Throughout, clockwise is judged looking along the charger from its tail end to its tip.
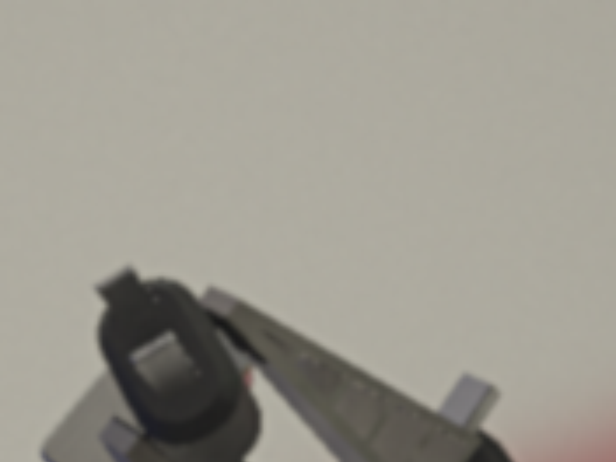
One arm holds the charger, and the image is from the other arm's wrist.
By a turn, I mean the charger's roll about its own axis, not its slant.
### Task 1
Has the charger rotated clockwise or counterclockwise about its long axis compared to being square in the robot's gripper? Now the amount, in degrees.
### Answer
Counterclockwise, 25.5°
